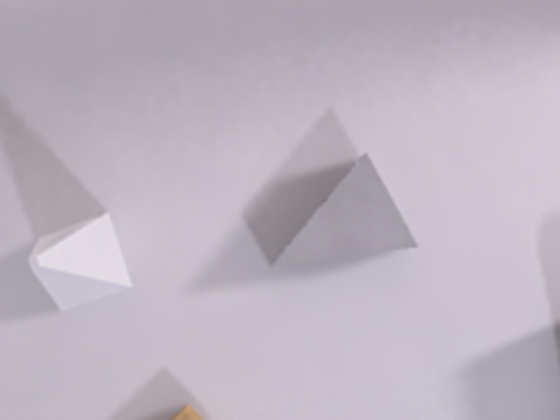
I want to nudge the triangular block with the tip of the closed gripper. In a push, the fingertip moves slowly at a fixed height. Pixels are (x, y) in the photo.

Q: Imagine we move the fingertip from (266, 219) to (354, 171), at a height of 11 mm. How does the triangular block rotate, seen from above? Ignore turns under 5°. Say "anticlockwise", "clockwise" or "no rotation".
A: clockwise

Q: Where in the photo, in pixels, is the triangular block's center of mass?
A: (349, 222)

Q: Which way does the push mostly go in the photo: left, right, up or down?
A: right
